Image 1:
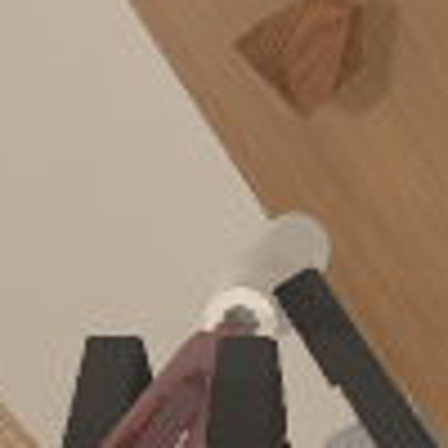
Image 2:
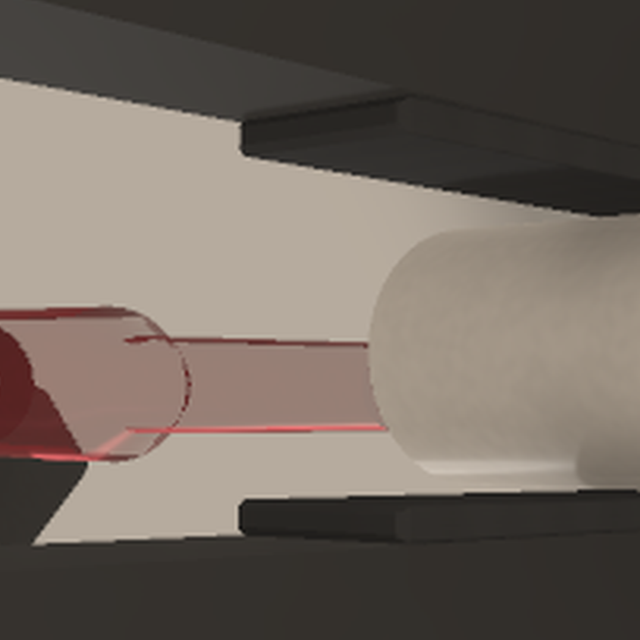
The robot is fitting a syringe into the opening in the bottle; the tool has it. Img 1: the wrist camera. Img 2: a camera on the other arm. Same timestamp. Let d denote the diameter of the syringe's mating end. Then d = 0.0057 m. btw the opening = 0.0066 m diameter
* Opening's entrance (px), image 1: (239, 324)
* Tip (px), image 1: (227, 333)
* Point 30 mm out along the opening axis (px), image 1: (214, 359)
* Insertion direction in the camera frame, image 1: [-0.02, -0.12, 0.99]
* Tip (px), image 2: (398, 387)
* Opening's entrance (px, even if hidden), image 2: (474, 357)
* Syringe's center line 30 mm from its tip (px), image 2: (58, 383)
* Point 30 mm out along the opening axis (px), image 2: (115, 366)
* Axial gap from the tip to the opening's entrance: 6 mm
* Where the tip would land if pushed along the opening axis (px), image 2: (477, 386)
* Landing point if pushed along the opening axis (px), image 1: (232, 327)

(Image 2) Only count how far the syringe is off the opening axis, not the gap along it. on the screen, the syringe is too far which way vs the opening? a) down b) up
a

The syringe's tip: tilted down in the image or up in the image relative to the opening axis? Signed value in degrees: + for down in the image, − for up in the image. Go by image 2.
1

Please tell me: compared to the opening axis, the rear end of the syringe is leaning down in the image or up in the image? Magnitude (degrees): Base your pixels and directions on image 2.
Up, 1°

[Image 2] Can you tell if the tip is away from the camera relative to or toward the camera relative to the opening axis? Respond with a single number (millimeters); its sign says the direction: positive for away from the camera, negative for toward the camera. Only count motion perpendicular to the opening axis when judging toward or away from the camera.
0

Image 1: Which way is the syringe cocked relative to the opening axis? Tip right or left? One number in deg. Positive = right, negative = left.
-1
